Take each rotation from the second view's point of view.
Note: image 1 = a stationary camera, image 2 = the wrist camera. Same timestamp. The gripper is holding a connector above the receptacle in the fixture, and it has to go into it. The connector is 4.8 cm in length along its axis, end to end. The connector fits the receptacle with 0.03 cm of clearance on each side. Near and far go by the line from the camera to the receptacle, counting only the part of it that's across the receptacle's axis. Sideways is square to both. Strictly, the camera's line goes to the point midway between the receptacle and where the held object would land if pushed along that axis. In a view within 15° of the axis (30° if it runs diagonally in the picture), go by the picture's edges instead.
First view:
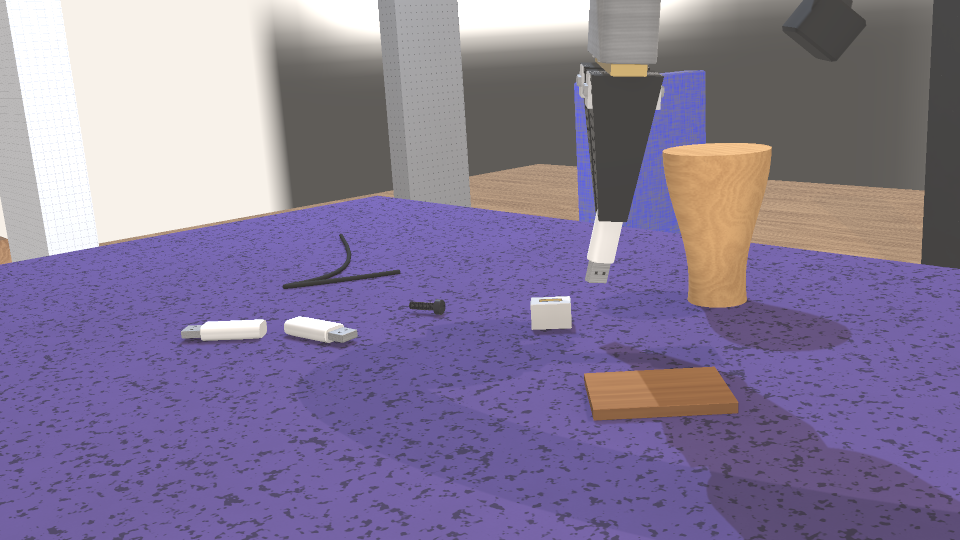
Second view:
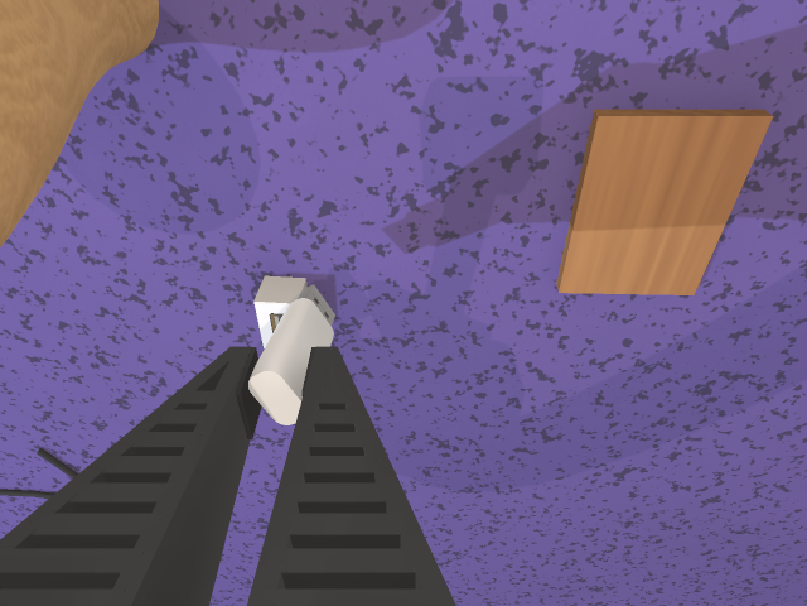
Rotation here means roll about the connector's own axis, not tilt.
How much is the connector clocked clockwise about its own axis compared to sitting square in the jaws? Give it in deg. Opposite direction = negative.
-30
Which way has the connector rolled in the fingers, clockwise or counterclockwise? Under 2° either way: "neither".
Counterclockwise
